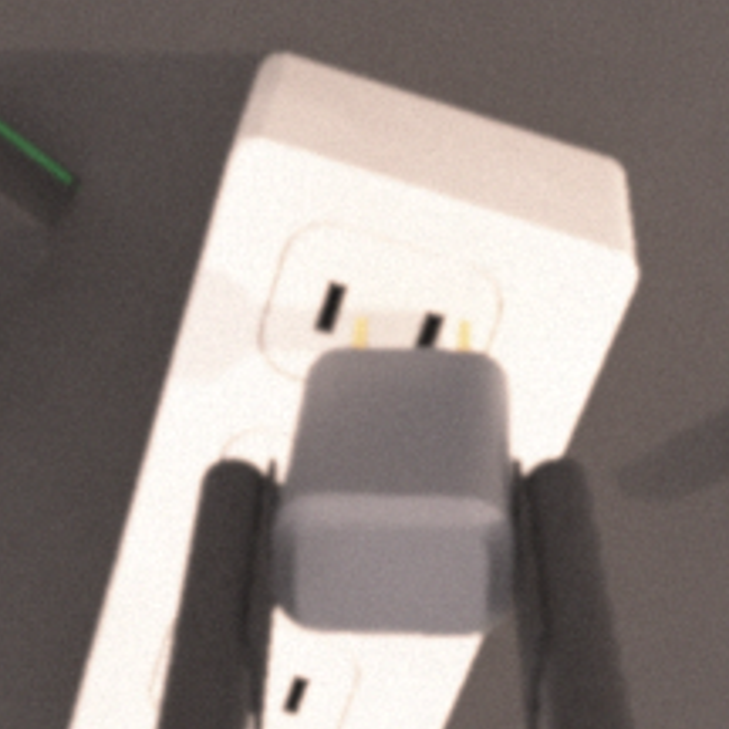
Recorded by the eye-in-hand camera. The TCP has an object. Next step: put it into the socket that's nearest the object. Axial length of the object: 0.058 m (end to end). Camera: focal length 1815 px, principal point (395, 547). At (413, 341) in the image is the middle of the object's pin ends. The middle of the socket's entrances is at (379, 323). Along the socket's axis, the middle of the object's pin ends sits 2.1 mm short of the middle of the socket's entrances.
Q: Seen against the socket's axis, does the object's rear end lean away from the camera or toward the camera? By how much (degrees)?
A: Toward, 4°

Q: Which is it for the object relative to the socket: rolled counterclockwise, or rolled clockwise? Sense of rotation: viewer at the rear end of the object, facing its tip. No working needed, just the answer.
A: Counterclockwise

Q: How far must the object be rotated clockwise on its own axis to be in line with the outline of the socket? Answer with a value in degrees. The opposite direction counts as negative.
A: +18
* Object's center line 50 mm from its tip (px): (394, 540)
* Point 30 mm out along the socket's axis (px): (362, 447)
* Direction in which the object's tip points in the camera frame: [0.05, -0.50, 0.86]
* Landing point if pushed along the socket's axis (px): (413, 333)
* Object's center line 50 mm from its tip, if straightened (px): (390, 571)
